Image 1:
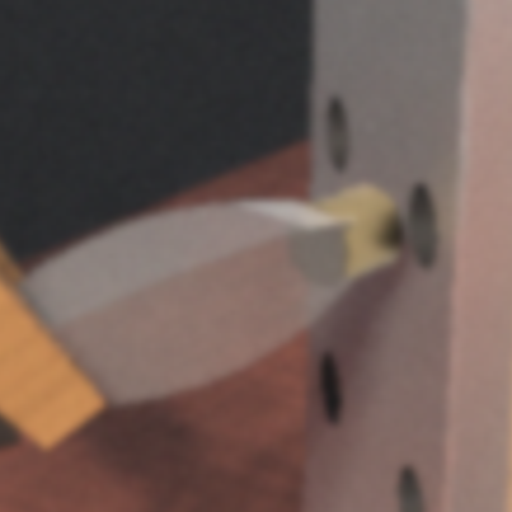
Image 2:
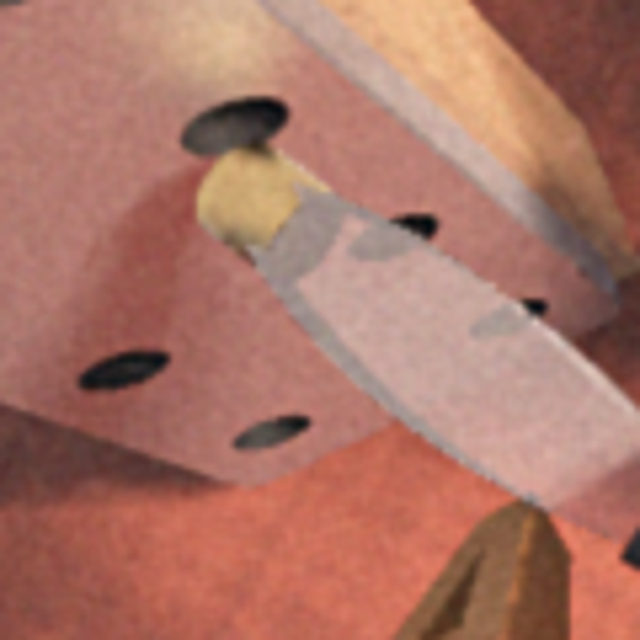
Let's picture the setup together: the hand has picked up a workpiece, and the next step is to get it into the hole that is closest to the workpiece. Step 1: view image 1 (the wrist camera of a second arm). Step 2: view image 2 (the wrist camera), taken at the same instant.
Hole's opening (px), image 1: (423, 226)
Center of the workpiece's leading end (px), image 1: (373, 225)
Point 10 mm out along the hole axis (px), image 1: (329, 236)
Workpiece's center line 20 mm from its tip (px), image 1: (229, 279)
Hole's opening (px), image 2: (235, 127)
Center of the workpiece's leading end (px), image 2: (235, 185)
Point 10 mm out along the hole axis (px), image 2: (270, 232)
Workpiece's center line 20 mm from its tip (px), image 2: (409, 319)
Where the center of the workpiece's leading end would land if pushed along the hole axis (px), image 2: (219, 135)
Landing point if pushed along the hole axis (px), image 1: (418, 220)
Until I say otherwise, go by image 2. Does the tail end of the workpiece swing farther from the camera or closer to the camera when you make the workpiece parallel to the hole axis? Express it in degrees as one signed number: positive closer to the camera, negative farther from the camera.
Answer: -11.2
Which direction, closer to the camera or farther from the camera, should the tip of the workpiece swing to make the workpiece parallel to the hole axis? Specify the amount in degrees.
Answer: 11.2 degrees closer
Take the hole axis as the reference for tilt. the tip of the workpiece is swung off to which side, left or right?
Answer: left
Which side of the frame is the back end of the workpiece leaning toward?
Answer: Right
